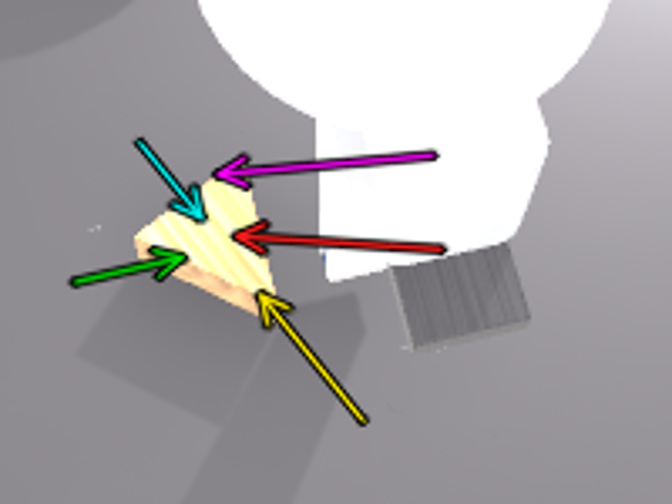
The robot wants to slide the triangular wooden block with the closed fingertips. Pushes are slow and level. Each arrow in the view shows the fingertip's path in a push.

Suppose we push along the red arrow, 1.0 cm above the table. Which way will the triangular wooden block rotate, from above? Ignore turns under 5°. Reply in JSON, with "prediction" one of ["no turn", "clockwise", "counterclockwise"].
{"prediction": "no turn"}
